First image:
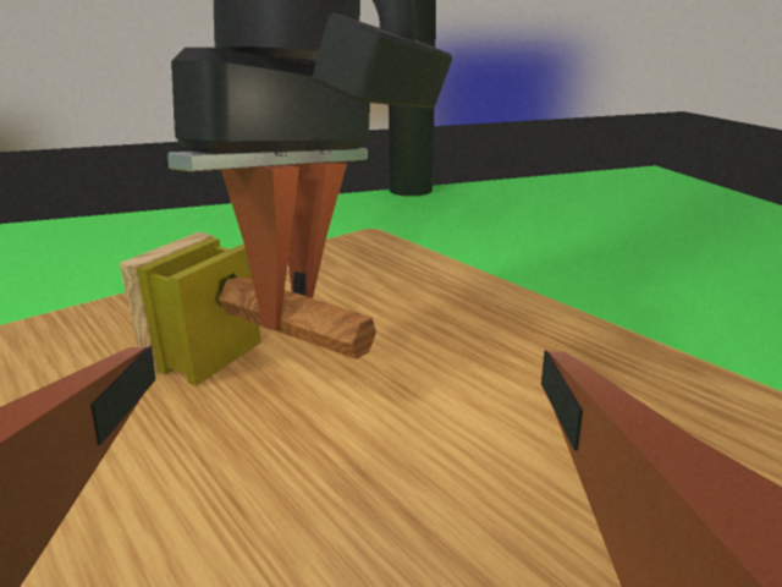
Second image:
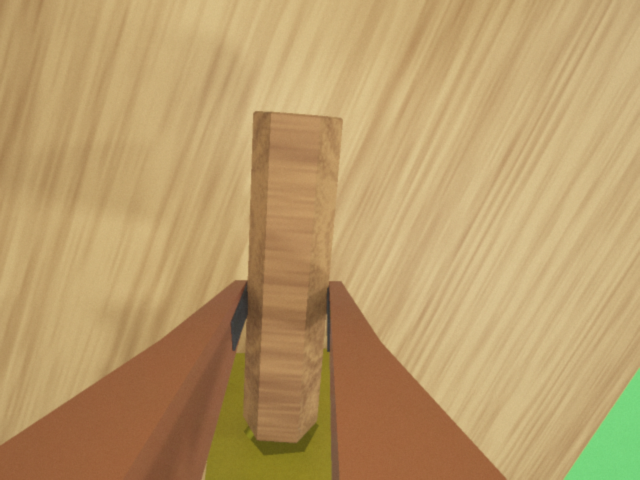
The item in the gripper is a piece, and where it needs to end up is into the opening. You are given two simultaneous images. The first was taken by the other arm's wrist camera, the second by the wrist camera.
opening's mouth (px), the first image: (229, 292)
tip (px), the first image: (233, 294)
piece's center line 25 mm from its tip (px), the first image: (269, 306)
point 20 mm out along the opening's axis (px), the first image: (259, 300)
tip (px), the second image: (280, 419)
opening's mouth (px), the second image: (281, 428)
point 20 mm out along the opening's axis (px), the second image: (282, 366)
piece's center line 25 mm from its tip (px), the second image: (284, 338)
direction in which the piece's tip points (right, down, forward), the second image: [-0.08, 0.96, 0.26]
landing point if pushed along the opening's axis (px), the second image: (279, 426)
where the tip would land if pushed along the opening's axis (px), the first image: (229, 293)
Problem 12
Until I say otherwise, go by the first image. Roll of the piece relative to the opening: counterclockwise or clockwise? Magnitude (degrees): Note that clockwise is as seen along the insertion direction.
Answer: 9° clockwise
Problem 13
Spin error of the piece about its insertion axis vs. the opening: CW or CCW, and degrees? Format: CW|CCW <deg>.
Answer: CW 9
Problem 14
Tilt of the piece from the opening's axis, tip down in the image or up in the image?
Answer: up
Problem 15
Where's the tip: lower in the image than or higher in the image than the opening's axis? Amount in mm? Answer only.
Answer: 0.5 mm lower
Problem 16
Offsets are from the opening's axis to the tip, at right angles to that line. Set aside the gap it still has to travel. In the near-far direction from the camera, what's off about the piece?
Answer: It's too far from the camera.
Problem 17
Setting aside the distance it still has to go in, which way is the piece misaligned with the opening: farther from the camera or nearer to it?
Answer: Farther
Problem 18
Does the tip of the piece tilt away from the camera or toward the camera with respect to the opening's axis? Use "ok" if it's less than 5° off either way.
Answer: ok
